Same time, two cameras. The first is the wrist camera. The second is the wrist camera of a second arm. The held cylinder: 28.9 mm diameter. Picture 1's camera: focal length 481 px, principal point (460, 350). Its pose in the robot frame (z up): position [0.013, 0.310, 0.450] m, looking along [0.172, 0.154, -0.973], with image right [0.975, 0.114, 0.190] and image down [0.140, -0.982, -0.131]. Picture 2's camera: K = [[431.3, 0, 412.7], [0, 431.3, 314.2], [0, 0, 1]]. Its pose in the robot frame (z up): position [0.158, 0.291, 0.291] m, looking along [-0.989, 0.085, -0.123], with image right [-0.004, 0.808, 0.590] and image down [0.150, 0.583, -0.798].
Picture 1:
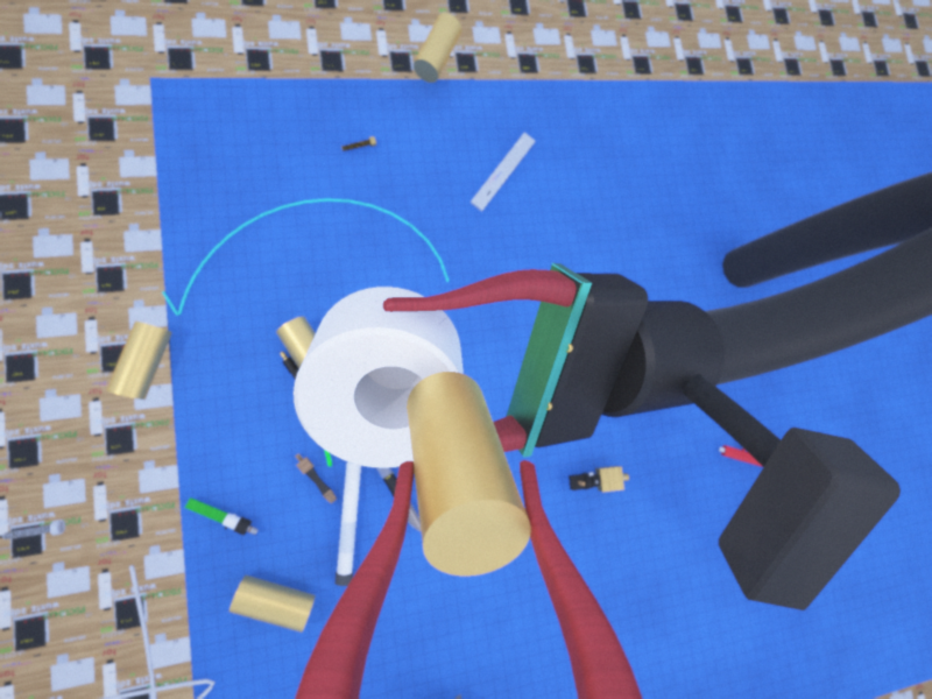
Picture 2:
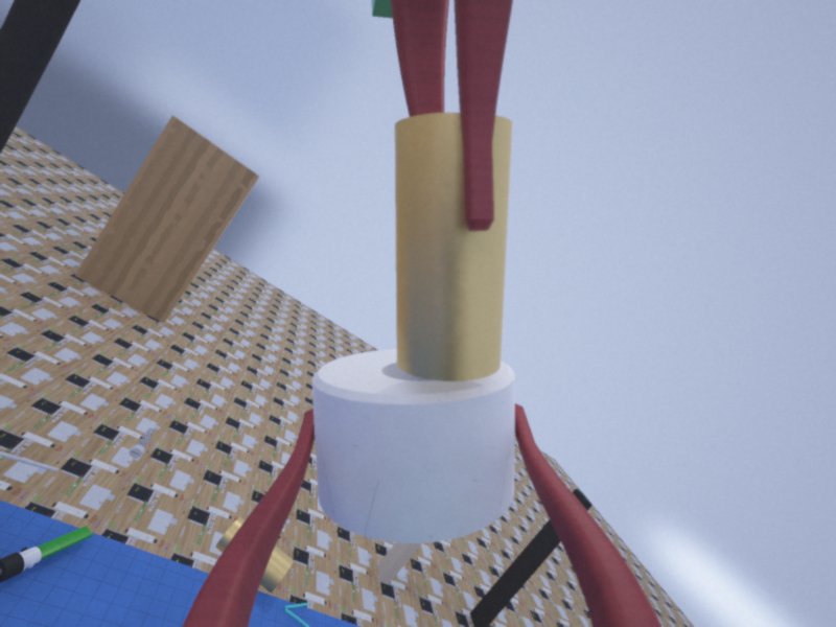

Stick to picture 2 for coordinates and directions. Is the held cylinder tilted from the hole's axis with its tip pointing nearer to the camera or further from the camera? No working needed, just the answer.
further
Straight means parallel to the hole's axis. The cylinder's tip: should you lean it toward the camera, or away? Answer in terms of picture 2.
toward
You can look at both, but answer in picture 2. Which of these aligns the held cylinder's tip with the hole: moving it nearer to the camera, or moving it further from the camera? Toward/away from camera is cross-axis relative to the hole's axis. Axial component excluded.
further
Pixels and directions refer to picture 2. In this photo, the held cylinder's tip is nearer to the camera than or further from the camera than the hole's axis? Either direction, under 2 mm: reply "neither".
nearer
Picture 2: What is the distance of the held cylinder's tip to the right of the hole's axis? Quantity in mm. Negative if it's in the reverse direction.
7
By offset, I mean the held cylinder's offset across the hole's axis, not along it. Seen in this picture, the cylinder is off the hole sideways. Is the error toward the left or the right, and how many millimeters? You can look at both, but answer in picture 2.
Toward the right, 7 mm
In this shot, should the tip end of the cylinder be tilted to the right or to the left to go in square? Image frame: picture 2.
It should be tilted to the right.
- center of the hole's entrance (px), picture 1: (392, 398)
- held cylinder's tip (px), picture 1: (445, 404)
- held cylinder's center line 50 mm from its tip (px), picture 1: (469, 506)
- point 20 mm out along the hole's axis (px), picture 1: (388, 431)
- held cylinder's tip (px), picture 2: (448, 362)
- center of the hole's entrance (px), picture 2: (426, 369)
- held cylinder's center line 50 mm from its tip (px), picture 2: (451, 174)
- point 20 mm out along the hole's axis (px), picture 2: (425, 308)
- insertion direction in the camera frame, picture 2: [0.02, 0.99, 0.12]
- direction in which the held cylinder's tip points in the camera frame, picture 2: [0.00, 0.97, 0.23]
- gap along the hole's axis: 7 mm
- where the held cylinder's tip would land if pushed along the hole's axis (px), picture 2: (448, 385)
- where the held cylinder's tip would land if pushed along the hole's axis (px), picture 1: (445, 394)
